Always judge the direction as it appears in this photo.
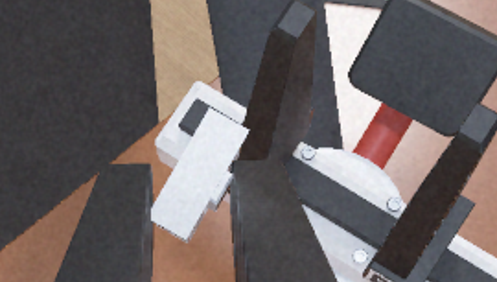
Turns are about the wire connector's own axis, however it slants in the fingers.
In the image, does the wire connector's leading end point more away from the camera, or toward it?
Away

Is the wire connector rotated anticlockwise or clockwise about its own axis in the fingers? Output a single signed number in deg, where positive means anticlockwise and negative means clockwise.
-31

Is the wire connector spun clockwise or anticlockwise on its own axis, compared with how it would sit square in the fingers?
Clockwise
